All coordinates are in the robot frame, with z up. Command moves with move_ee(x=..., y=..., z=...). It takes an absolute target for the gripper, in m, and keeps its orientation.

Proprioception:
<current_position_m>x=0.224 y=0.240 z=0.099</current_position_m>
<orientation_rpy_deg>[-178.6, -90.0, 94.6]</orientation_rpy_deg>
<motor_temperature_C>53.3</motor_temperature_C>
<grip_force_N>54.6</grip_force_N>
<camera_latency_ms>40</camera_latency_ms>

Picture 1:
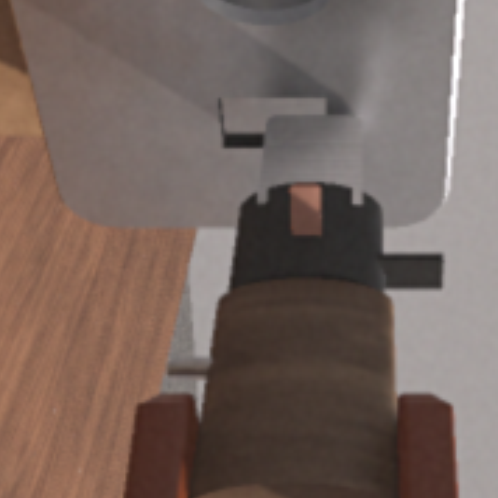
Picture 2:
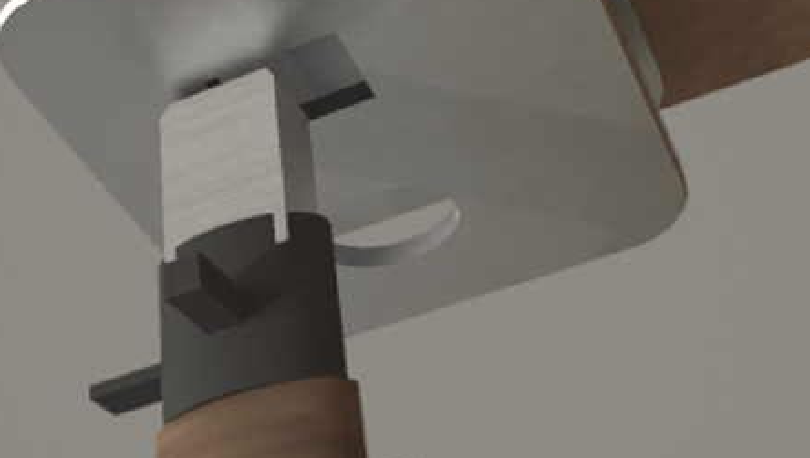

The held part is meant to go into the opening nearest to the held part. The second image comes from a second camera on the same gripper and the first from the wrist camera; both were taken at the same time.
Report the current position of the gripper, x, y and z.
x=0.224 y=0.240 z=0.099
